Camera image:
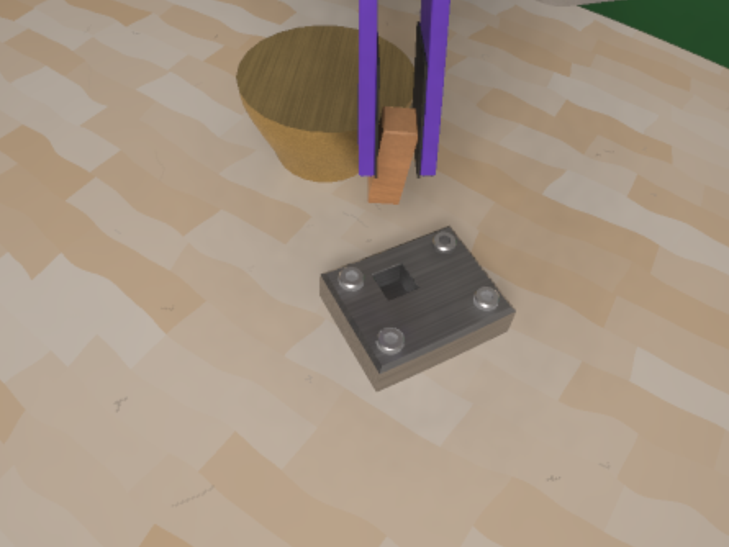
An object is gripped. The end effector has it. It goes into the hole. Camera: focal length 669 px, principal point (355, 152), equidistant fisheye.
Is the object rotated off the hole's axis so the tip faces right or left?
left
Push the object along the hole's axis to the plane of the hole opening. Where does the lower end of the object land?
(377, 236)
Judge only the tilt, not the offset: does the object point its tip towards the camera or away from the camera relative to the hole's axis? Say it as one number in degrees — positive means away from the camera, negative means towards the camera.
10
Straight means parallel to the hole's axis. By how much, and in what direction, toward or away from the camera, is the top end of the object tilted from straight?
10° toward the camera
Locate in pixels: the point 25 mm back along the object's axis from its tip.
(399, 123)
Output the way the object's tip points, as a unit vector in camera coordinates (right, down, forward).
[-0.10, 0.59, 0.80]
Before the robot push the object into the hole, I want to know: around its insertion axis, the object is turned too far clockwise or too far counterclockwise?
Too far clockwise
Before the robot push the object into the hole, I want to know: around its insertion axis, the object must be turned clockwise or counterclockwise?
Counterclockwise
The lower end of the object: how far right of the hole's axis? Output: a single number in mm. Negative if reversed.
-6
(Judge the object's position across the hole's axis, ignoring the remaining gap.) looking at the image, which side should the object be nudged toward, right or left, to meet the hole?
right
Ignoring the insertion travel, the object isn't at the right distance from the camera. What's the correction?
Bring it closer to the camera.
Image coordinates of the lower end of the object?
(382, 191)
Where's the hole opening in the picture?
(395, 281)
